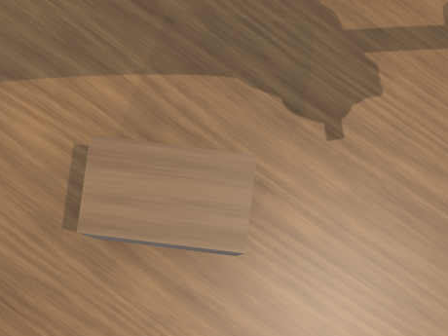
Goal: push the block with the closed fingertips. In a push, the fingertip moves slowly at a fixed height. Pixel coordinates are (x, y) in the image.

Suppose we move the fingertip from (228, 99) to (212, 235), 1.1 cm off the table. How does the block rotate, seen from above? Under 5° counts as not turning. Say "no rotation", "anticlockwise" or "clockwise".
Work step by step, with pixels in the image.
In the image, it goes mostly down.
The center of mass is at (169, 200). Projected to the push's height, it's at (170, 204).
The push's line passes right of the center of mass.
Pushing down, right of the center of mass, turns it clockwise.
Answer: clockwise
